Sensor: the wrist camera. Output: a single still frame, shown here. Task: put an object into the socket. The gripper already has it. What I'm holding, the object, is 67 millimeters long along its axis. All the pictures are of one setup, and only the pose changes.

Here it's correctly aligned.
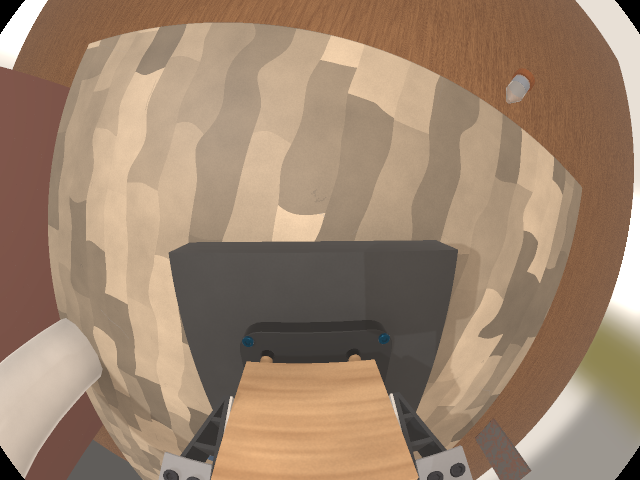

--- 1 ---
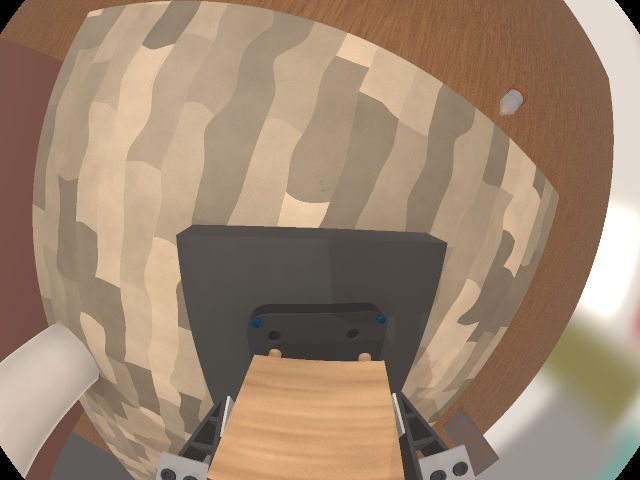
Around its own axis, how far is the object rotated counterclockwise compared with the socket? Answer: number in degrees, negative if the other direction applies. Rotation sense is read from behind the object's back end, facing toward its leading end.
4
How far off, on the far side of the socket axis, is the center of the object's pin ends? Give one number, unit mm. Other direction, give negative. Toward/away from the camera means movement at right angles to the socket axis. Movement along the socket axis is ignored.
-0.2
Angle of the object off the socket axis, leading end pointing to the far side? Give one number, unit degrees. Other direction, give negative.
0

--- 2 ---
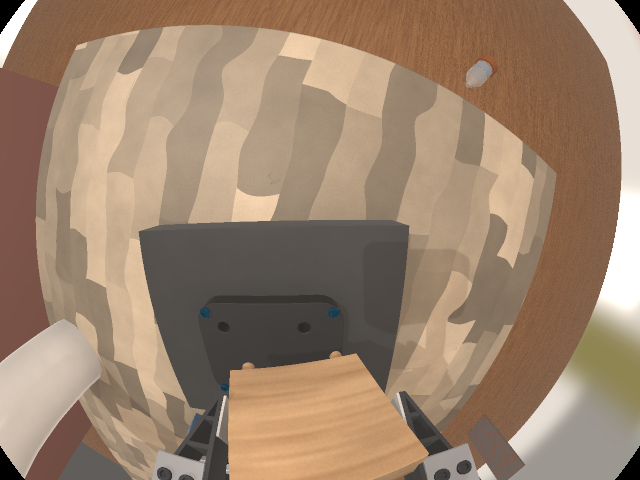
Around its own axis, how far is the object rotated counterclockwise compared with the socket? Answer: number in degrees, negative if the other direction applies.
0
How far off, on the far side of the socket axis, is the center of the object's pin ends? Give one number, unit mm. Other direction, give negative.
8.1
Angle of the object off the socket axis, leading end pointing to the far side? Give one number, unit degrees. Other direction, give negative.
2

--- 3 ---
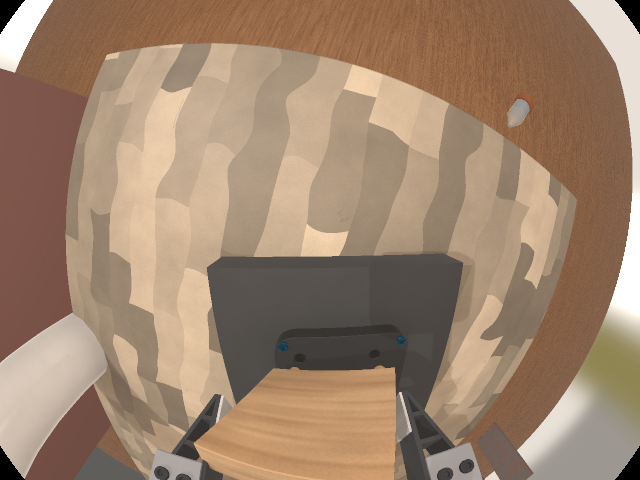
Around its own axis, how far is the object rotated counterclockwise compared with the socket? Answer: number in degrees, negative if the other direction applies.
9
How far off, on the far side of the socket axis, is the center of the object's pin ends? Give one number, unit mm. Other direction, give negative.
-5.0
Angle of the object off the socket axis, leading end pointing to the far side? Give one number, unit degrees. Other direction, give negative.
14

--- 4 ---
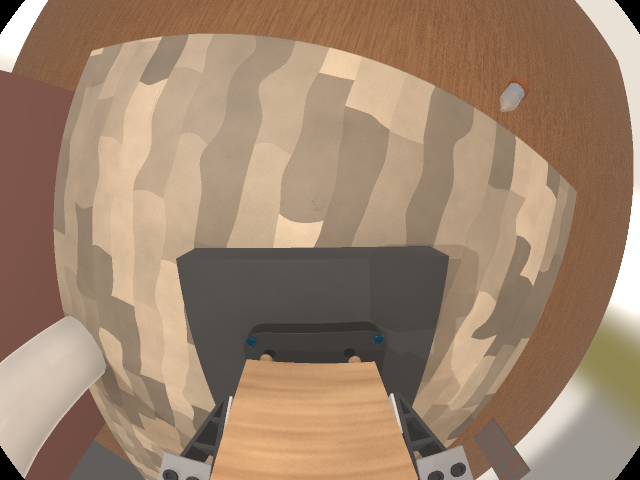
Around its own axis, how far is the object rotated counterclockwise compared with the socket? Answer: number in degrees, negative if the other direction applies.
-3
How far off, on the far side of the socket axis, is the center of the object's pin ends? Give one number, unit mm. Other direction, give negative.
-5.2
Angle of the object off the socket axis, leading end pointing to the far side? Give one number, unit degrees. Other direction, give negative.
0

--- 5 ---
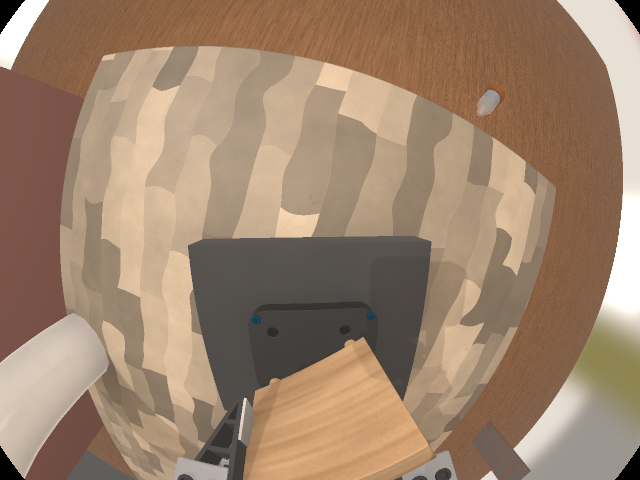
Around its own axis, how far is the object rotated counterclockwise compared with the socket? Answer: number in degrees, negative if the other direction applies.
29
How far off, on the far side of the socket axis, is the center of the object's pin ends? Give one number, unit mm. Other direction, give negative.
2.6
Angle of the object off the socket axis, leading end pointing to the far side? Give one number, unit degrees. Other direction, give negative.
3

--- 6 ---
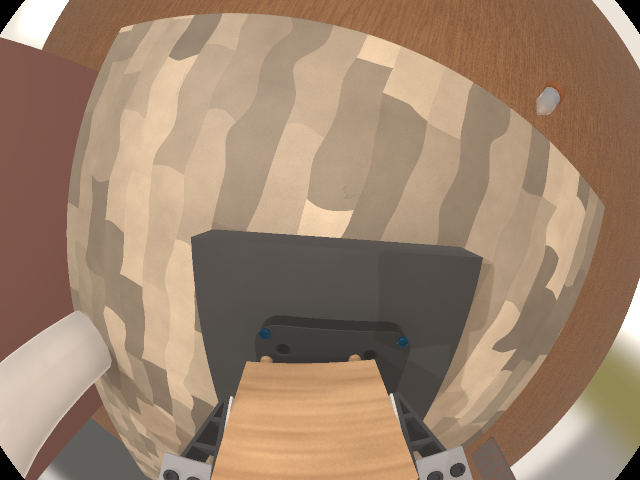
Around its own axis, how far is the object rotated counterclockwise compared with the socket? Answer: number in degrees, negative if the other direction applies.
4
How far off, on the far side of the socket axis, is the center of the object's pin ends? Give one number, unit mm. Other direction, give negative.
3.0
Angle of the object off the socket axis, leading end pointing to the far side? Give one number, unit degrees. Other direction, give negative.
0

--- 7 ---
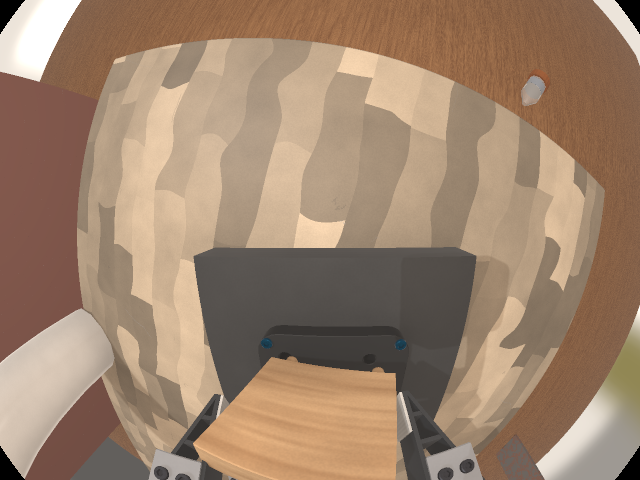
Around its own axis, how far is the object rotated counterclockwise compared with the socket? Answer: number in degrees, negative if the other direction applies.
-1
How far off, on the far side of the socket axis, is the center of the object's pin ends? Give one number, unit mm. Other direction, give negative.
1.0
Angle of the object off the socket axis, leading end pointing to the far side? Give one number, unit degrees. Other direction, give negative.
4
